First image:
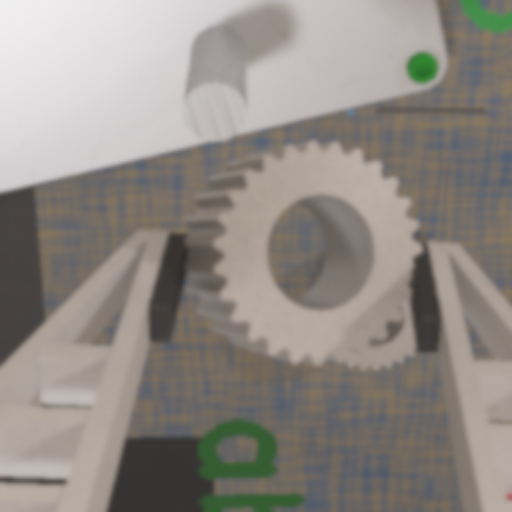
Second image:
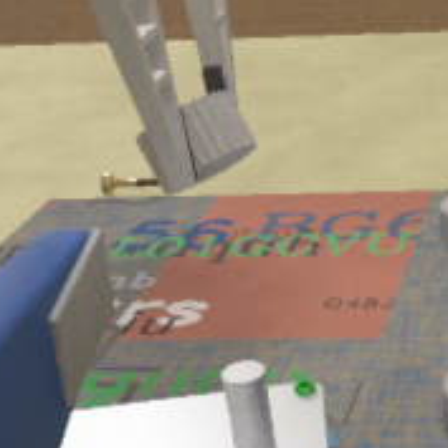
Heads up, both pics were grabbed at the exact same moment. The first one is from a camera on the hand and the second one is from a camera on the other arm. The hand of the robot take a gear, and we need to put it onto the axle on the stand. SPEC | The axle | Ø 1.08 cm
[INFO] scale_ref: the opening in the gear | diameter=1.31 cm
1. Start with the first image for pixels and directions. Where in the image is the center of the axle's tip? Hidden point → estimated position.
[214, 112]
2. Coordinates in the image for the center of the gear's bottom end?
[278, 251]
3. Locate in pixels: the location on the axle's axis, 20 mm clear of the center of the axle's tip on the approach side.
[210, 164]
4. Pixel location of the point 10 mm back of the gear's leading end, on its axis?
[306, 251]
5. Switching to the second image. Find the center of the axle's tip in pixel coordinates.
[243, 371]
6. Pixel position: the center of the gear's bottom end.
[211, 169]
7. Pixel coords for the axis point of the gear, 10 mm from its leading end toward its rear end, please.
[191, 134]
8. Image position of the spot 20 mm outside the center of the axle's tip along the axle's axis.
[231, 301]
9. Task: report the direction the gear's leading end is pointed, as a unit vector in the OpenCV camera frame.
[0.49, 0.87, -0.06]
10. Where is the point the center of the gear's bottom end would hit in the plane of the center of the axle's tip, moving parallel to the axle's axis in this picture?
[241, 353]
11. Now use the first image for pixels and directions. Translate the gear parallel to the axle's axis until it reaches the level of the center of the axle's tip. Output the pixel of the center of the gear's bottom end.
[270, 95]
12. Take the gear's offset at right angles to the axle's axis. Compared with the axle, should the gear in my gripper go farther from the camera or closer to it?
It should go farther from the camera.
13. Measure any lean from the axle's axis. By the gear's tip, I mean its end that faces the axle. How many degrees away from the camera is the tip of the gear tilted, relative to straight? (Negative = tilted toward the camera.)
30°
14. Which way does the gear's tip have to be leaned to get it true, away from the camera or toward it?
Toward
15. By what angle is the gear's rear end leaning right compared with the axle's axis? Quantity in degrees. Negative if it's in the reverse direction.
18
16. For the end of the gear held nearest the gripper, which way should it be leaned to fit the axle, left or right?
left
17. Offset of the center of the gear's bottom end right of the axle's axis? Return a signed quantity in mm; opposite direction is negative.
9.4
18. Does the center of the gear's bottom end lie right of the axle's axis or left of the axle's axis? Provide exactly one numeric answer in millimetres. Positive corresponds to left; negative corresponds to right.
-9.4
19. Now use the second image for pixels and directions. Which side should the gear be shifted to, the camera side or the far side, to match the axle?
The camera side, 9.9 mm.
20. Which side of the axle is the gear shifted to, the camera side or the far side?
The far side, 9.9 mm.
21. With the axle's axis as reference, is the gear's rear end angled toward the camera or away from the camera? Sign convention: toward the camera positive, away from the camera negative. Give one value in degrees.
-29
